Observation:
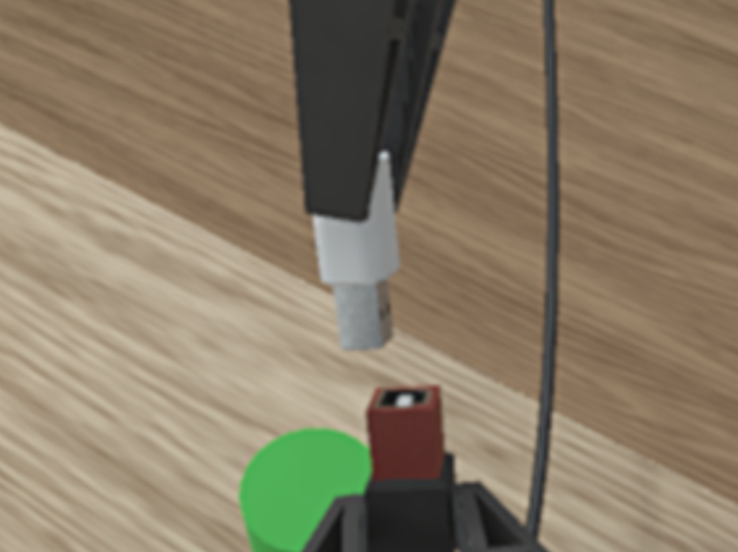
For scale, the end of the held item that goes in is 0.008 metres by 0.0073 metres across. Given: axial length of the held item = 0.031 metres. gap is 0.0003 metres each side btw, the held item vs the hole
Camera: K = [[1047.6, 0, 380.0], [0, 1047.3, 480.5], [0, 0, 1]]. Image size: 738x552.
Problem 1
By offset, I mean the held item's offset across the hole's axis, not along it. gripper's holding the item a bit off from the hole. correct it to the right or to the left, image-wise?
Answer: to the right

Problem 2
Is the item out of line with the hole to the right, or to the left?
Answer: left

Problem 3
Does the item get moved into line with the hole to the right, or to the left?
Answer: right
